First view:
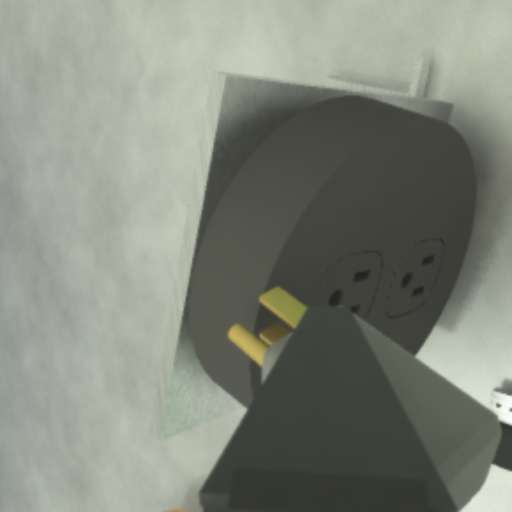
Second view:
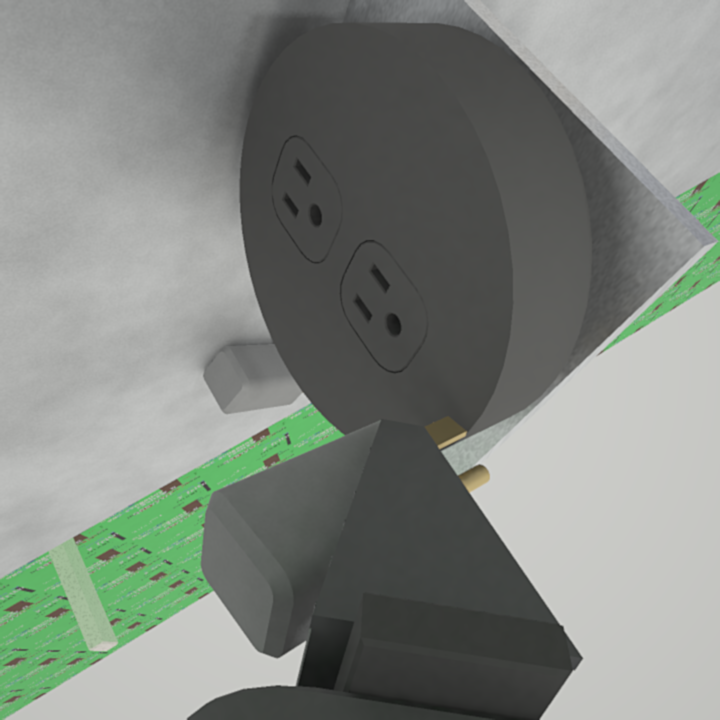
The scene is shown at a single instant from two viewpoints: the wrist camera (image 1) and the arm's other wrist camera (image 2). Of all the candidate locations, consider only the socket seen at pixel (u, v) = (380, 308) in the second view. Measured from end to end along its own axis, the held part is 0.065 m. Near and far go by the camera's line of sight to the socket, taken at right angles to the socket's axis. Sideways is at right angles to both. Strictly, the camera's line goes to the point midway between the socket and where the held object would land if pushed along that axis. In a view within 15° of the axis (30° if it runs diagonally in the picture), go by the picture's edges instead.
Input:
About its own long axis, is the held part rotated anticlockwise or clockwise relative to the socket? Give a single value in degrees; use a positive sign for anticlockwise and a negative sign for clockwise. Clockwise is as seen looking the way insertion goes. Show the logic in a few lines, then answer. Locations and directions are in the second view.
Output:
Across its tip, its midline runs from (441, 437) to (490, 479)
Matched to the socket, that would run from (445, 430) to (485, 485)
So it's rolled about 19° anticlockwise
Answer: 19

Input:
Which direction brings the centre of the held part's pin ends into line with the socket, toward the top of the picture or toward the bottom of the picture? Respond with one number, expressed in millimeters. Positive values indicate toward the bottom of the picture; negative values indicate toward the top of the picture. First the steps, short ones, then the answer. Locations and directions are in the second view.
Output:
Tip at (465, 457), socket at (380, 308)
Gap along the axis ≈ 3.1 mm
Pushed straight in, it lands at (474, 453)
Its miss has a component of 169.1 px toward the bottom of the picture
Scale that way ≈ 3.93 px/mm
Offset = 169.1 / 3.93 = 43.0 mm
Answer: -43.0

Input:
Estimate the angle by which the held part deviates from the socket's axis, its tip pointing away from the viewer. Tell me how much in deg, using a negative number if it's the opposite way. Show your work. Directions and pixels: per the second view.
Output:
If it were straight, the held part would be seen about 51° from end-on
It's seen about 47° from end-on
Its rear end leans 51 - 47 = 4° toward the viewer, so its tip points away from the viewer
Answer: 4

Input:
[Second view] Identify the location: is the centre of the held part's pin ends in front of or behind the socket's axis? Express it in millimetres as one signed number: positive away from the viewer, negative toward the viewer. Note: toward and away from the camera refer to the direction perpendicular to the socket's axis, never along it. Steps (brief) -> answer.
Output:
The second view: tip at (465, 457), socket at (380, 308)
The first view: tip at (252, 320), socket at (347, 296)
Let g be the gap along the axis, d the offset away from the second view's camera, and s the offset downward in the second view
s ≈ 43.1 mm
In the second view it looks -9.2 mm out along the axis: 0.8 g + 0.6 d - 0.09 s = -9.2
In the first view it looks 17.5 mm across the axis (down is positive): -0.99 d + 0.11 s = 17.5
Solving: g = 3.0 mm, d = -12.9 mm
Answer: -12.9
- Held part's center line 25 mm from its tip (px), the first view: (320, 375)
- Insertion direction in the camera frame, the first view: [-0.71, -0.39, 0.59]
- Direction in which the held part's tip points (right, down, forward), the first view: [-0.68, -0.45, 0.58]
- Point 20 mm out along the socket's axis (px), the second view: (319, 326)
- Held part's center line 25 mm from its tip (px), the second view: (391, 496)
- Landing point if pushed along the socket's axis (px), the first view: (244, 314)
